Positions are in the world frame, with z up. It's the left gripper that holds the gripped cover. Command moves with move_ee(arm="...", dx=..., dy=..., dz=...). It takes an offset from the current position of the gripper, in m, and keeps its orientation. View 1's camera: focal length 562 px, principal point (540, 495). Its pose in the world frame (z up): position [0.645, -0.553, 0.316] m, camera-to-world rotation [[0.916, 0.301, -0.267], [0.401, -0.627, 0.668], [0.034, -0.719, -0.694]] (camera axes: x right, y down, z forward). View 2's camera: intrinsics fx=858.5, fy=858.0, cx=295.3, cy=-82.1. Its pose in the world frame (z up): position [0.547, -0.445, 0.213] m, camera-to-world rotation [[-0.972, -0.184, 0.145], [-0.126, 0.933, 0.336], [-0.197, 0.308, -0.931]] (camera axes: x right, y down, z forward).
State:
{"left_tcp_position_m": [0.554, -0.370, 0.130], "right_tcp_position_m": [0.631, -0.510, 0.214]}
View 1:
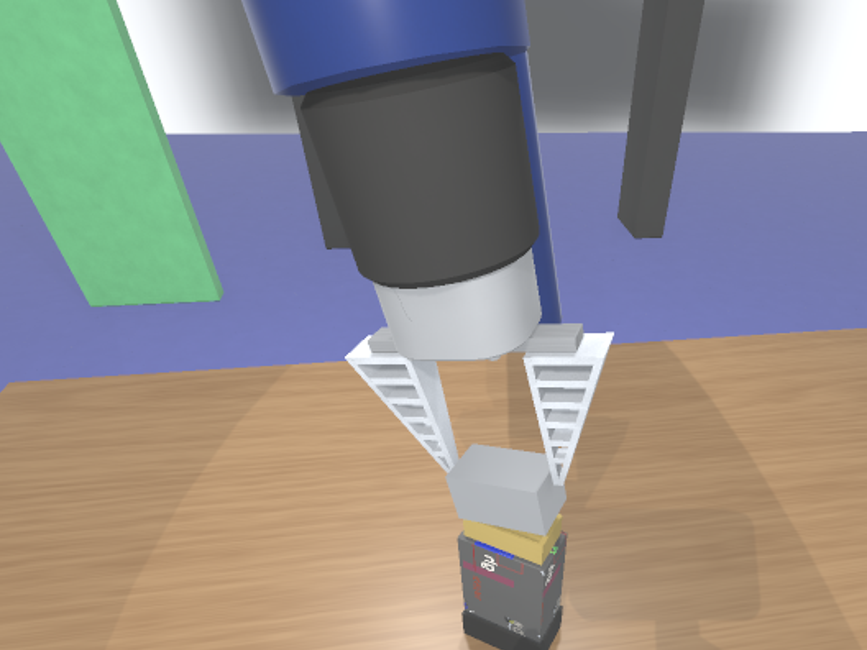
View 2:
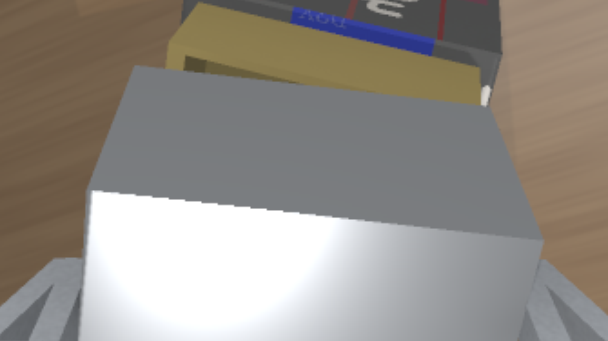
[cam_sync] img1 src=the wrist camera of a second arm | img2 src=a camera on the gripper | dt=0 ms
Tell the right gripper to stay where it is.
move_ee(arm="right", dx=0.000, dy=0.000, dz=0.000)
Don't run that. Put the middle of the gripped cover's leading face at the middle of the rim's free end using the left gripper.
move_ee(arm="left", dx=0.000, dy=0.000, dz=-0.005)
